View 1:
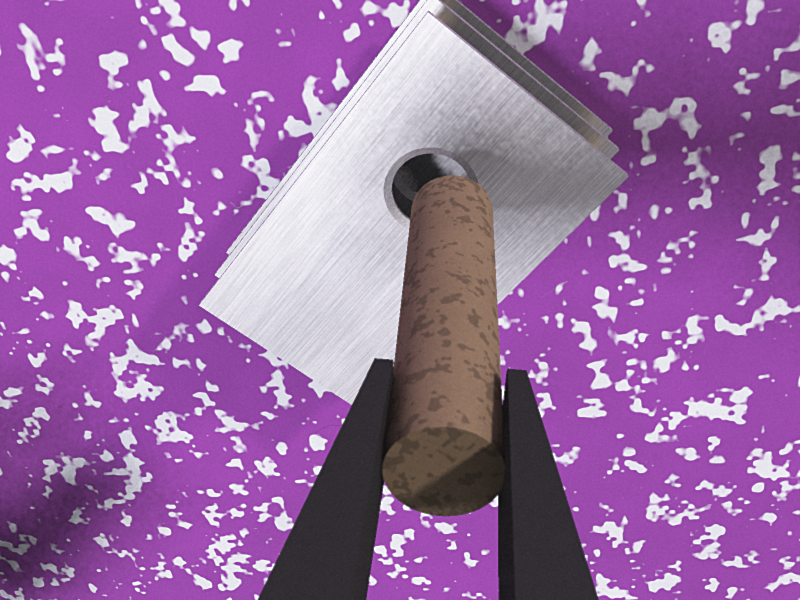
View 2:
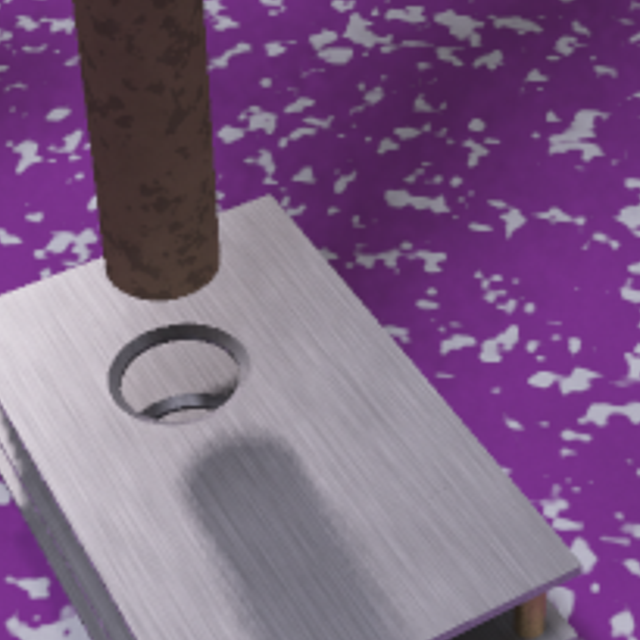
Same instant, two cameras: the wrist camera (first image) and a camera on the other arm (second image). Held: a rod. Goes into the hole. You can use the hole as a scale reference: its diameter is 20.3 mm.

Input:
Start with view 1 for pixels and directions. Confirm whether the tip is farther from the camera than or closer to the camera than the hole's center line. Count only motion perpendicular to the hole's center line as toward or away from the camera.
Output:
Closer
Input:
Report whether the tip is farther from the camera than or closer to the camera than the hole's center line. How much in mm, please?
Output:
Closer, 4 mm
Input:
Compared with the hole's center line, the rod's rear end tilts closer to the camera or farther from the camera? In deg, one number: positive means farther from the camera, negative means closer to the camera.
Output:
2
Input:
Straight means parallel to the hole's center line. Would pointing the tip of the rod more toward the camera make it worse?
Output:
Yes
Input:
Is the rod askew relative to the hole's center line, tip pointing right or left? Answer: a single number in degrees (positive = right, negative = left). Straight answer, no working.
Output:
-1
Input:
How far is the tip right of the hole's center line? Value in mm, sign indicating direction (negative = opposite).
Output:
5
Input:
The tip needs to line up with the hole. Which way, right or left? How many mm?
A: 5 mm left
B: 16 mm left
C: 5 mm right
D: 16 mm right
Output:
A
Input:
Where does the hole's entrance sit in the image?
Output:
(431, 192)
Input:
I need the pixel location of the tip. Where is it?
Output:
(451, 212)
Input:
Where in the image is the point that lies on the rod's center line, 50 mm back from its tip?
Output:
(448, 339)
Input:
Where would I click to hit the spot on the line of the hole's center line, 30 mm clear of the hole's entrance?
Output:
(424, 248)
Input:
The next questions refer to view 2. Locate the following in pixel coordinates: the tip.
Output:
(162, 261)
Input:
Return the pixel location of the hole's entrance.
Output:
(179, 373)
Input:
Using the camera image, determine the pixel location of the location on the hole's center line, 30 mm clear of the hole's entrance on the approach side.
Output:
(159, 237)
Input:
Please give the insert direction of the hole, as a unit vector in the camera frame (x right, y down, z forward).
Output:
[0.04, 0.75, 0.66]
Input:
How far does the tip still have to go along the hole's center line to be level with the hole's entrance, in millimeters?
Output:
19 mm
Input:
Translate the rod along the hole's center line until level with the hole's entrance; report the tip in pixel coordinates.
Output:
(174, 345)
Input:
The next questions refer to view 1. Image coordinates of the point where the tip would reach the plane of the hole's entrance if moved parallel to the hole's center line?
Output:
(454, 179)
